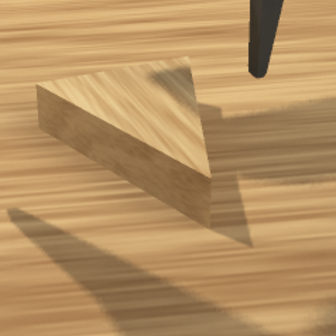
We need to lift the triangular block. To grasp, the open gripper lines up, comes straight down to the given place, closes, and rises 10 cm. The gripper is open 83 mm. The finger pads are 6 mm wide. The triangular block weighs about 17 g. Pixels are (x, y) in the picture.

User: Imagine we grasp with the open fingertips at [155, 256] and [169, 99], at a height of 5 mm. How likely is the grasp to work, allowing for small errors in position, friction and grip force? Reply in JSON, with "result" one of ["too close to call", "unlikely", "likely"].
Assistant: {"result": "unlikely"}
